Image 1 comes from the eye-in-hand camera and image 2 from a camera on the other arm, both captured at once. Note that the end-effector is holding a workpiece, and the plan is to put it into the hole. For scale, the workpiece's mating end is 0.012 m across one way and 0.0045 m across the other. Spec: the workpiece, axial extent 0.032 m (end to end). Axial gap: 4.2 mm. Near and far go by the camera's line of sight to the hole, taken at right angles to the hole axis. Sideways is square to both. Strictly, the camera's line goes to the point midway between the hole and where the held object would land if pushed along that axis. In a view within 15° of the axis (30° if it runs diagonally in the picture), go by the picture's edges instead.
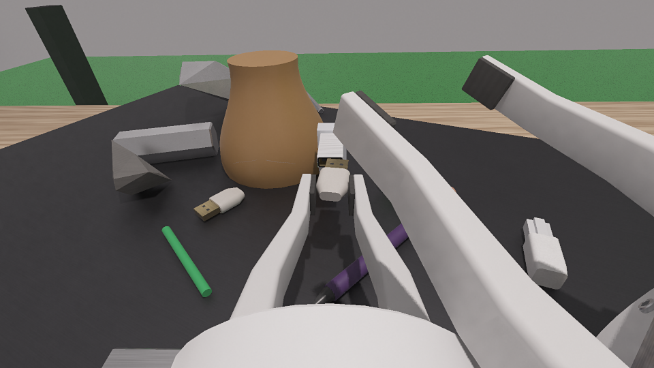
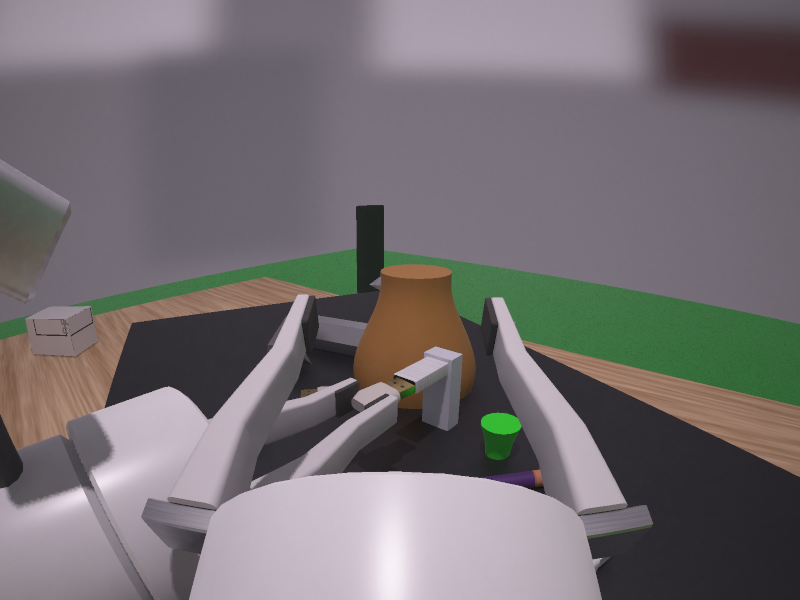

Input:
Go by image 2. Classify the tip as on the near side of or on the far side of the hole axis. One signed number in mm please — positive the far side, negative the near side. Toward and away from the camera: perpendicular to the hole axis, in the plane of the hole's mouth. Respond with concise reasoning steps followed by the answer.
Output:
Image 2: tip at (406, 385), hole at (404, 384)
Image 1: tip at (337, 162), hole at (330, 162)
Let g be the gap along the axis, d the offset away from image 2's camera, and s the offset downward in image 2
s ≈ 1.0 mm
In image 2 it looks -0.6 mm out along the axis: 0.71 g + 0.7 d = -0.6
In image 1 it looks 4.3 mm across the axis (right is positive): -0.71 d + 0.7 s = 4.3
Solving: g = 4.2 mm, d = -5.1 mm
Answer: -5.1
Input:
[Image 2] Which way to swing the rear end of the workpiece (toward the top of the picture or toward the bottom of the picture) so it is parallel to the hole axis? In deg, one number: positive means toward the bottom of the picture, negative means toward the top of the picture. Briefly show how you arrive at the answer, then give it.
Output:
Tip at (406, 385)
30 mm back along its center line: (361, 404)
If it were straight, that would be at (365, 407)
The difference has a component of 4.2 px toward the top of the picture
At about 2.15 px/mm, that's 4.2 / 2.15 = 2.0 mm
Its rear end leans asin(2.0 / 30) = 4° that way, so its tip points toward the bottom of the picture
Answer: 4
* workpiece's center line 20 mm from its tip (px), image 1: (333, 182)
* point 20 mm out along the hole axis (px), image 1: (328, 181)
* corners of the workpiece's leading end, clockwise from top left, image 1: (327, 158), (348, 159), (348, 166), (327, 164)
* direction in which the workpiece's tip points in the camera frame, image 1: [0.12, -0.56, 0.82]
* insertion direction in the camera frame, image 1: [0.03, -0.57, 0.82]
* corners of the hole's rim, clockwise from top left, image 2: (395, 376), (414, 383), (413, 391), (395, 384)
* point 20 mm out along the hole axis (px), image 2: (379, 397)
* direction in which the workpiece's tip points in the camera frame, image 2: [0.70, -0.19, 0.69]
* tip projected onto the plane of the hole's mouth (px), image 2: (411, 382)
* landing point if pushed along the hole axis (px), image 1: (337, 158)
